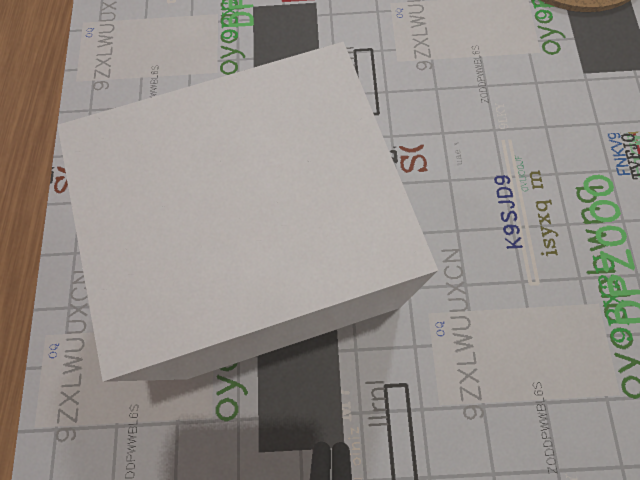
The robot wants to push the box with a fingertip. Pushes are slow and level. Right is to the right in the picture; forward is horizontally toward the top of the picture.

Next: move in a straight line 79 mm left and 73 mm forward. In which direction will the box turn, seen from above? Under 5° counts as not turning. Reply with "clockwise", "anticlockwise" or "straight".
clockwise

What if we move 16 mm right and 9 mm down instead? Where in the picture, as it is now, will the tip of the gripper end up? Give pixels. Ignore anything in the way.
[377, 469]

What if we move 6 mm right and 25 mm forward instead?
[348, 393]

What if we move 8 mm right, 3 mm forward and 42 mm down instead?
[349, 444]

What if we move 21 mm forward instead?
[330, 406]

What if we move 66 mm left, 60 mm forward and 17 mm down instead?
[163, 300]
